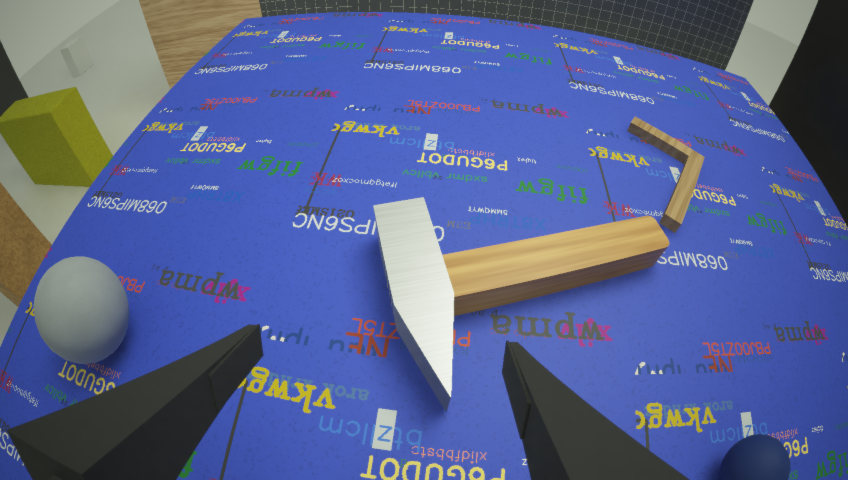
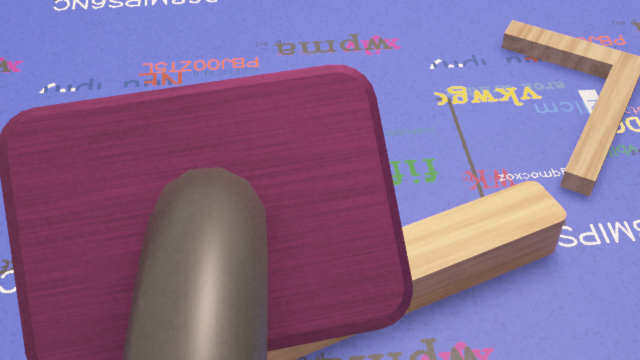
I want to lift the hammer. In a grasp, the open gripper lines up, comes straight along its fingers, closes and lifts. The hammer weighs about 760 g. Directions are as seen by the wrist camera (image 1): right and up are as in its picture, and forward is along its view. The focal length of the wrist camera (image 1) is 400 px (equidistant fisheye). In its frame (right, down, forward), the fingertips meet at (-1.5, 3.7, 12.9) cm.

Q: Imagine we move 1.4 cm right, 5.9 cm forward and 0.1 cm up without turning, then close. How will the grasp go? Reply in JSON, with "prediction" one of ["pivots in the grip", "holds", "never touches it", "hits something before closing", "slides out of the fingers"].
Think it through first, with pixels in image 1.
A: Open fingertips: (335, 309) and (508, 317)
Their height above the table: 3.5 cm
Way in: clear.
The fingers overlap it by 0.1 cm from their tips.
They meet a corner or a slope.
That's too steep for friction to hold.
Answer: {"prediction": "slides out of the fingers"}
